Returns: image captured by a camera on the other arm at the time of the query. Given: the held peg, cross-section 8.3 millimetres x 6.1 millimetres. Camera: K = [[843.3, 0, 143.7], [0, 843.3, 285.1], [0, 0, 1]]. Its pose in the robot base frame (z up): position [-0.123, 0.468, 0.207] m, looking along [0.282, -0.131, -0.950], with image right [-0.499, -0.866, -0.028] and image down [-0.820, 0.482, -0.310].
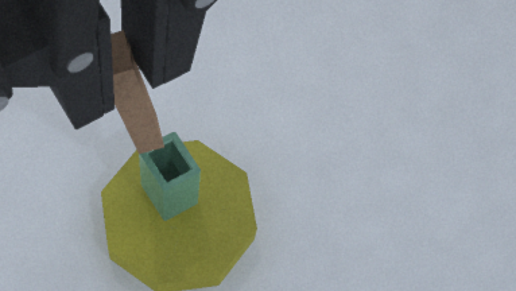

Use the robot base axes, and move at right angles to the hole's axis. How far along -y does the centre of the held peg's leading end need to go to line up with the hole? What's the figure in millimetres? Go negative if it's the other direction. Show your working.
Move right ≈ 4.9 mm, along [-0.48, -0.88, 0.00]
Move to the far side ≈ -3.5 mm, along [0.88, -0.48, 0.00]
y: 4.9 × -0.88 + -3.5 × -0.48 = -2.6 mm
So: 2.6
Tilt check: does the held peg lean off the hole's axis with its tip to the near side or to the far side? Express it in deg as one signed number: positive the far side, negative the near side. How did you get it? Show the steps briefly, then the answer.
Tip at x=147, y=134
30 mm back along its center line: x=122, y=76
If it were straight, that would be at x=144, y=61
The difference has a component of 13.2 px to the near side
At about 4.42 px/mm, that's 13.2 / 4.42 = 3.0 mm
Its back end leans asin(3.0 / 30) = 6° that way, so its tip points to the far side
So: 6
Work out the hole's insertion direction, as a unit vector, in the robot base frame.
[0.00, 0.00, -1.00]
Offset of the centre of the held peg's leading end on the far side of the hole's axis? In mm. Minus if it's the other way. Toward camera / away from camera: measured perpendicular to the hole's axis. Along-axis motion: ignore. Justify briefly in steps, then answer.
Tip at x=147, y=134, hole at x=169, y=160
Gap along the axis ≈ 6.8 mm
Pushed straight in, it lands at x=148, y=148
Its miss has a component of 13.4 px to the far side
Scale that way ≈ 3.79 px/mm
Offset = 13.4 / 3.79 = 3.5 mm
So: 3.5
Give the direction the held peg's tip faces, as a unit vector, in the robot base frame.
[0.02, -0.17, -0.98]
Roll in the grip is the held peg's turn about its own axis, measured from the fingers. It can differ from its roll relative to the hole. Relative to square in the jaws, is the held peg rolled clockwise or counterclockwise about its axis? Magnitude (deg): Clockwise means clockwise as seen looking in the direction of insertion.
18° clockwise
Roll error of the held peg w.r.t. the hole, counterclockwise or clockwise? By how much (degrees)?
18° clockwise
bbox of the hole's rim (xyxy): [148, 140, 191, 182]
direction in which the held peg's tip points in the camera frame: [0.17, 0.21, 0.96]
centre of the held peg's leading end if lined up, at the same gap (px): x=169, y=147
